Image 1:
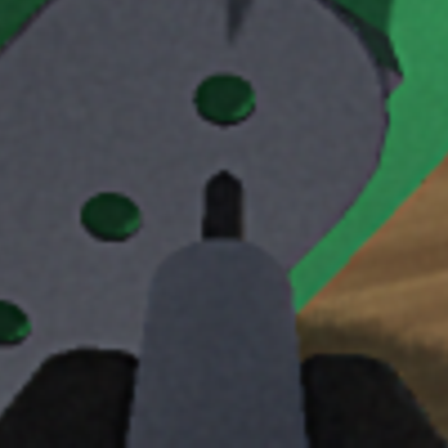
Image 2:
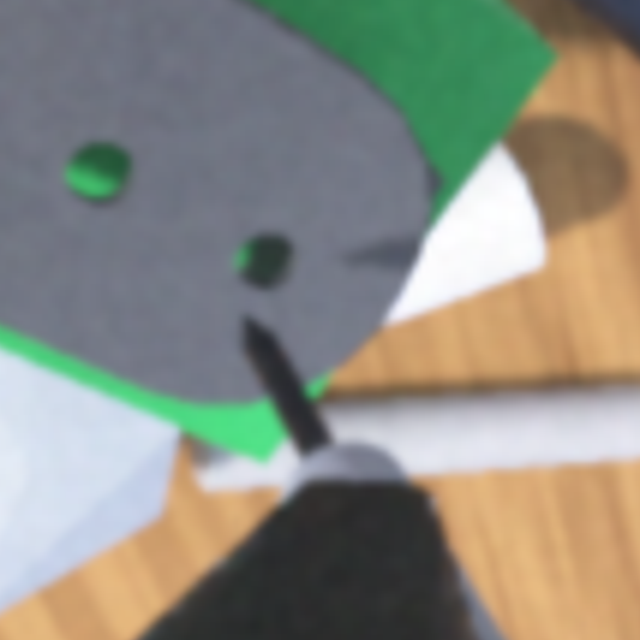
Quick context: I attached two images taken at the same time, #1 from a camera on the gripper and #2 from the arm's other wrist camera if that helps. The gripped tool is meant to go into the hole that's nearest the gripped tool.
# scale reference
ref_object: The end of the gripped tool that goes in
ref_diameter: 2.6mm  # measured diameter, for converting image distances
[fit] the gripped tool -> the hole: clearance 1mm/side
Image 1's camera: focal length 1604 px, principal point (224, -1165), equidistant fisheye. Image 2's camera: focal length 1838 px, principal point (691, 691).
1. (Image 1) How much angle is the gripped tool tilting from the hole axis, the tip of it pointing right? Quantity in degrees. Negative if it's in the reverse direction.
0.0

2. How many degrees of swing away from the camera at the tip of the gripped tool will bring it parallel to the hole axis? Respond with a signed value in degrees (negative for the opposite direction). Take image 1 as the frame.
0.0

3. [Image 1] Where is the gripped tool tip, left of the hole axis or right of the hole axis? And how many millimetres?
Right, 0.1 mm

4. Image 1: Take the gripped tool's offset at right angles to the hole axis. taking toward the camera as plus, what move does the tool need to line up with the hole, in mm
+3.5 mm
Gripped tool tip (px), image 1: (224, 171)
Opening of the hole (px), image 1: (224, 100)
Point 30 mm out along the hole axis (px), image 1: (220, 249)
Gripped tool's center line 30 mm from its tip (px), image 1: (219, 350)
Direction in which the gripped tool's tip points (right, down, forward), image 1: [0.01, 0.46, 0.89]
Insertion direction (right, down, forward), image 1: [0.01, 0.46, 0.89]
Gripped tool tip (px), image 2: (244, 317)
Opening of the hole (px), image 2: (267, 261)
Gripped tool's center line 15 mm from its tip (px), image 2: (308, 432)
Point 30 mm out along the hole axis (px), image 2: (402, 491)
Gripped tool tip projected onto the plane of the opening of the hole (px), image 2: (218, 269)
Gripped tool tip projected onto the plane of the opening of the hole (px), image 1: (225, 141)
